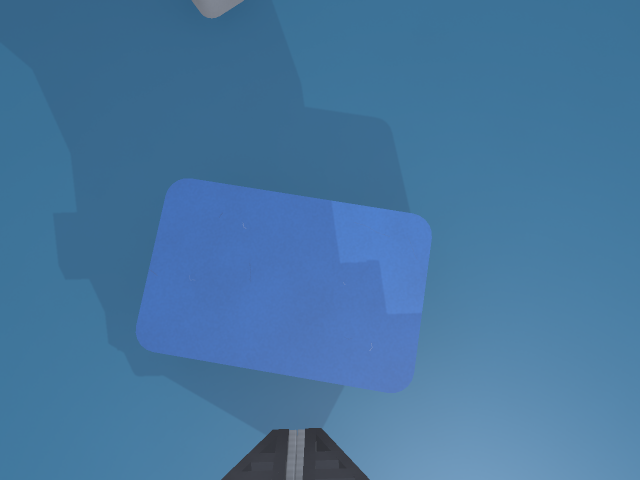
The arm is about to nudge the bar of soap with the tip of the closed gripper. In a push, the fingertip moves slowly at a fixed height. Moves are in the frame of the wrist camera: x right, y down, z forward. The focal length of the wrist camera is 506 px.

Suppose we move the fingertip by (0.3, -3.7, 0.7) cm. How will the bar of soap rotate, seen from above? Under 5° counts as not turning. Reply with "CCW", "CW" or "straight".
CCW

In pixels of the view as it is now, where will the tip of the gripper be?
(310, 314)

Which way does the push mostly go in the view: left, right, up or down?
up

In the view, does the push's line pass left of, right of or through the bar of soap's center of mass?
Right of it
